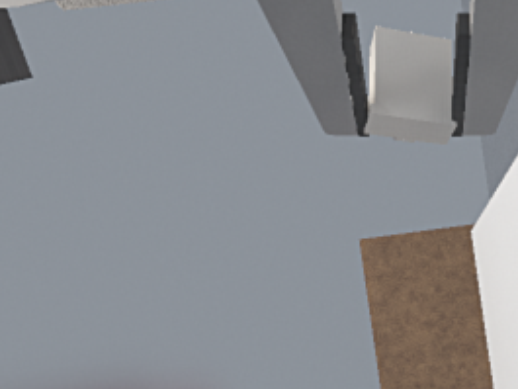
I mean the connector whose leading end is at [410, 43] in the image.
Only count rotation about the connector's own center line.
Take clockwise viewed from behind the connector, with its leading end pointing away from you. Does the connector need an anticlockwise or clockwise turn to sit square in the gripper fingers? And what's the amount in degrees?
14° anticlockwise
